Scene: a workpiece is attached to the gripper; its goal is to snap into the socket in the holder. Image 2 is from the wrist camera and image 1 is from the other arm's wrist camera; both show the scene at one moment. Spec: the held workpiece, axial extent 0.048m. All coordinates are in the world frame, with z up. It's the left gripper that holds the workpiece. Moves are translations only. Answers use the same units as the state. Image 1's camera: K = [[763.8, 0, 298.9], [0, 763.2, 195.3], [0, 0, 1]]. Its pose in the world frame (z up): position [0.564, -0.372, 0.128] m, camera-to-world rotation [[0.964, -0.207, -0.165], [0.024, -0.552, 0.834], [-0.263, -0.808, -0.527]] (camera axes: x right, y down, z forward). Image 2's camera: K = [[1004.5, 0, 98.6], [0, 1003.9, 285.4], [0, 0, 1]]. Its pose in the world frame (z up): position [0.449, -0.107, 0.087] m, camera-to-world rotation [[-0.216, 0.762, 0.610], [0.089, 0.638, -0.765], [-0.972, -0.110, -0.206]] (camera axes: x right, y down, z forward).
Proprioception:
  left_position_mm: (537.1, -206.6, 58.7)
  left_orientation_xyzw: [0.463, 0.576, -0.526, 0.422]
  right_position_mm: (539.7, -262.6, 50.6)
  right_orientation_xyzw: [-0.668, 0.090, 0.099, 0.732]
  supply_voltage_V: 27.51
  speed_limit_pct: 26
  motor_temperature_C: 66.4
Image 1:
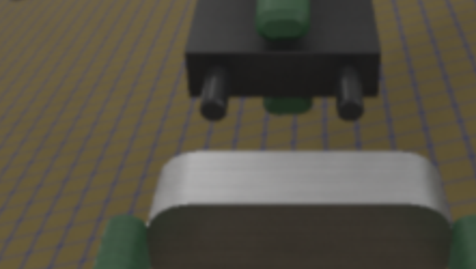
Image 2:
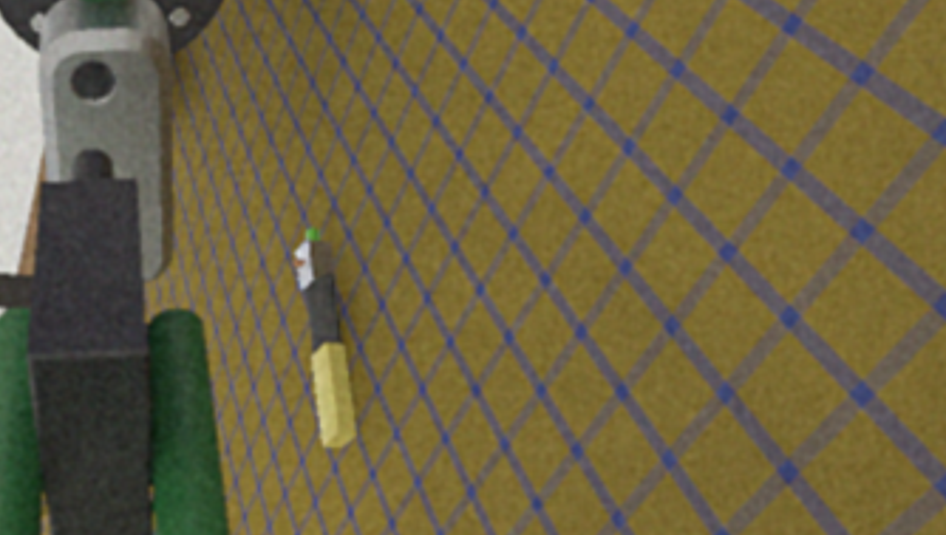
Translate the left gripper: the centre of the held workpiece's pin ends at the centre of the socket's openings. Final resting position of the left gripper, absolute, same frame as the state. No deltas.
(537.4, -232.0, 56.2)

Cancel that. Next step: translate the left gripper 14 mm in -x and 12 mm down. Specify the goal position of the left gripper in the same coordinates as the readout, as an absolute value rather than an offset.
(523.1, -206.6, 46.7)
